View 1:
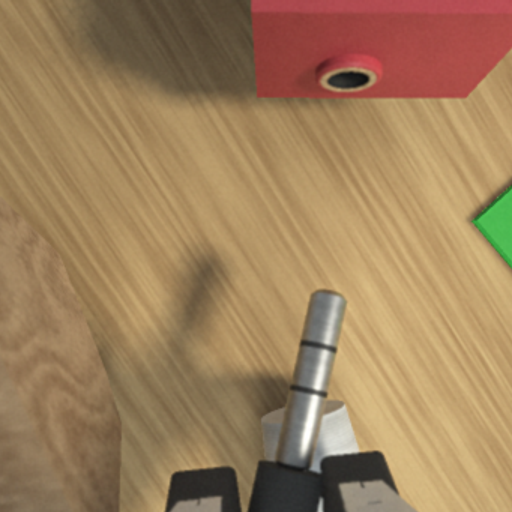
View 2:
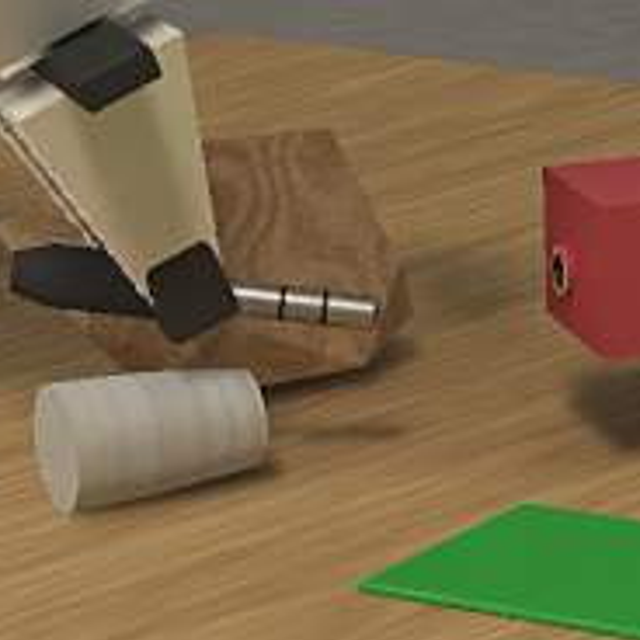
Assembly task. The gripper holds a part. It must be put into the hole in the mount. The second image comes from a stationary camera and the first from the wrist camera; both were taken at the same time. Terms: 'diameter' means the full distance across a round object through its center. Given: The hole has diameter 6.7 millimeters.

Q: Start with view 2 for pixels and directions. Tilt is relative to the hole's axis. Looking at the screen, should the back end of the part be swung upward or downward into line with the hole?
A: downward
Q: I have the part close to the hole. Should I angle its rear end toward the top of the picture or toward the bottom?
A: Bottom
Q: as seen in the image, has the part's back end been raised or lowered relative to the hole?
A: it's been raised.
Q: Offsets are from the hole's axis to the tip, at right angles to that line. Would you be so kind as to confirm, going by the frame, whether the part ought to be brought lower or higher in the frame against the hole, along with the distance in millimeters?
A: Higher, 4.1 mm
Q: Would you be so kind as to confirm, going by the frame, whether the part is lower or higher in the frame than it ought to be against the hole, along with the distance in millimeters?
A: Lower, 4.1 mm
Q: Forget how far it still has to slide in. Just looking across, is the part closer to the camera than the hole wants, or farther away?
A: farther away
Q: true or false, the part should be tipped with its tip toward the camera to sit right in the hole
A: false
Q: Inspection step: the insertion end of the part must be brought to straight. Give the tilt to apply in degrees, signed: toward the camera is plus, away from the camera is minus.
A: -10°
